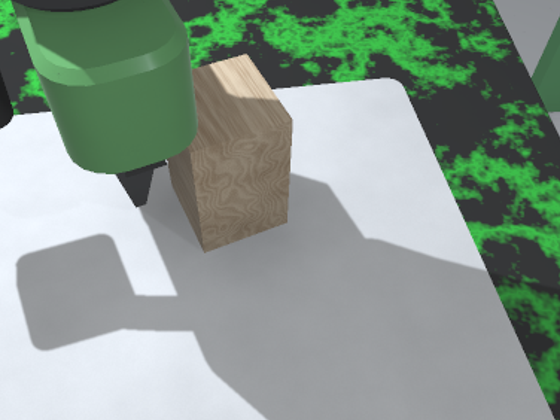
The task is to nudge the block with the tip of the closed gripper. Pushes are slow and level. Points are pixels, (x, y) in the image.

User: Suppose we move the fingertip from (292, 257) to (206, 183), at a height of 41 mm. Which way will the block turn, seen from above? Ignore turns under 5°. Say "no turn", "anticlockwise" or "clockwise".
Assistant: clockwise
